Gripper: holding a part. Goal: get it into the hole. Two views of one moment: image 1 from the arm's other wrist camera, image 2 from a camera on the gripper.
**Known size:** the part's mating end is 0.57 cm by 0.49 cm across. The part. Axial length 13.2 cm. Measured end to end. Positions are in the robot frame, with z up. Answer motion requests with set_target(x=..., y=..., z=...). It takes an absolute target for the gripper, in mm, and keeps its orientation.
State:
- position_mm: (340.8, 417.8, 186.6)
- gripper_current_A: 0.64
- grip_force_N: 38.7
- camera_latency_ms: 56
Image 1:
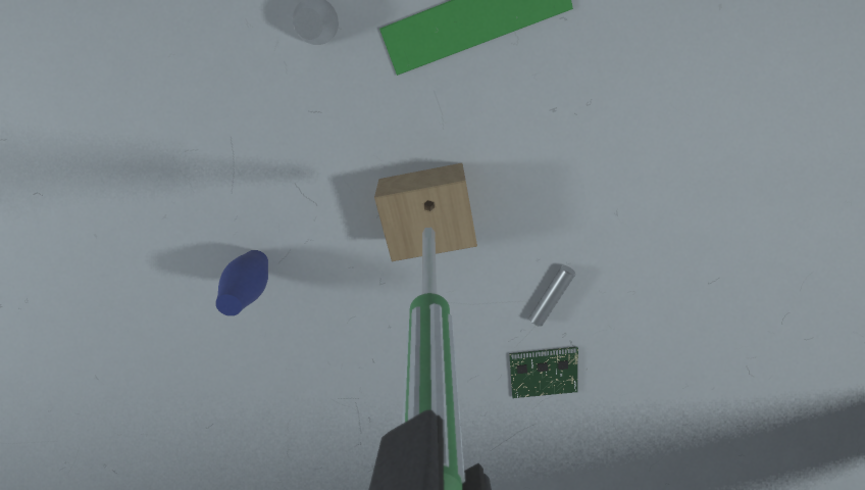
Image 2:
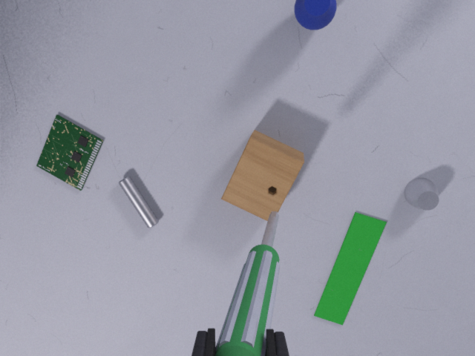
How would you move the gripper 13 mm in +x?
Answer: set_target(x=353.8, y=417.8, z=186.6)
